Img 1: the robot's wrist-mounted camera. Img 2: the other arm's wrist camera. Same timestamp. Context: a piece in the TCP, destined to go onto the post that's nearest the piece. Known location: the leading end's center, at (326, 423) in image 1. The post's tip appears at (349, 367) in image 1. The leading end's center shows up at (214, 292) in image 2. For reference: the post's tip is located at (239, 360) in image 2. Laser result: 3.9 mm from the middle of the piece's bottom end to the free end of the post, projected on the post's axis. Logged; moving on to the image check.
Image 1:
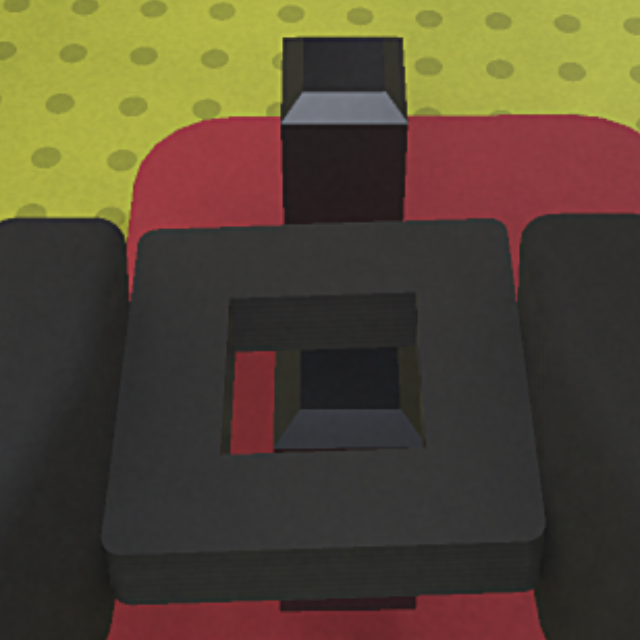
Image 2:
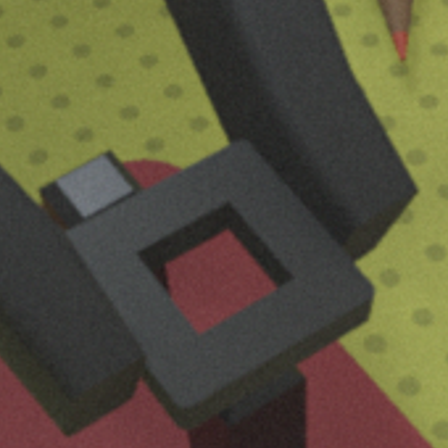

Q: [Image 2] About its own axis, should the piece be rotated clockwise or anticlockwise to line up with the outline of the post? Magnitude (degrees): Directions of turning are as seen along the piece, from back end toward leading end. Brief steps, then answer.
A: Across its leading end, its midline runs from (117, 348) to (306, 240)
Matched to the post, that would run from (117, 348) to (306, 240)
So it's rolled about 0°
Final answer: 0 deg
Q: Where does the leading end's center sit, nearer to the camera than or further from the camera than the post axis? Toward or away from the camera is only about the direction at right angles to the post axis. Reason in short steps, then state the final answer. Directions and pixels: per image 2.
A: Image 2: leading end at (214, 292), post at (239, 360)
Image 1: leading end at (326, 423), post at (349, 367)
Let g be the gap along the axis, d the offset away from image 2's camera, and s the offset to the right in image 2
s ≈ -2.2 mm
In image 2 it looks 8.3 mm out along the axis: 0.52 g + 0.85 d + 0.01 s = 8.3
In image 1 it looks -3.9 mm out along the axis: 0.58 g - 0.72 d + 0.39 s = -3.9
Solving: g = 3.9 mm, d = 7.4 mm
Final answer: further
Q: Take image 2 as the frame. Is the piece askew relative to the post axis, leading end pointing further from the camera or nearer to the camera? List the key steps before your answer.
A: Leading end at (214, 292)
10 mm back along its center line: (214, 245)
If it were straight, that would be at (208, 243)
The difference has a component of 2.6 px nearer to the camera
At about 7.11 px/mm, that's 2.6 / 7.11 = 0.4 mm
Its back end leans asin(0.4 / 10) = 2° that way, so its leading end points further from the camera
Final answer: further
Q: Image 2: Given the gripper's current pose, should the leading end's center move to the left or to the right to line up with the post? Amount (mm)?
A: 2.2 mm right
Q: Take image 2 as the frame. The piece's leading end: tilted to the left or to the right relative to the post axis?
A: left
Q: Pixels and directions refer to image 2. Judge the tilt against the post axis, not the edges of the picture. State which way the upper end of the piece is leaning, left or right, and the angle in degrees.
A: Right, 4 degrees
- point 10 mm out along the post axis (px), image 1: (350, 283)
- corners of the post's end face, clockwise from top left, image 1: (300, 327), (396, 326), (400, 408), (299, 409)
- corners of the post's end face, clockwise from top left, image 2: (196, 354), (247, 323), (282, 365), (231, 398)
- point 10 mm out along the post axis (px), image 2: (235, 314)
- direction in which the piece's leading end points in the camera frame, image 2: [-0.02, 0.49, 0.87]
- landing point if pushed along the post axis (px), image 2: (216, 310)
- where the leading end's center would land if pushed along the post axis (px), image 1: (326, 454)
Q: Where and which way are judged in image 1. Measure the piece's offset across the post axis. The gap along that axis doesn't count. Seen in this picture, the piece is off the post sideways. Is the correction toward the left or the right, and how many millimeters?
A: Toward the right, 1.7 mm
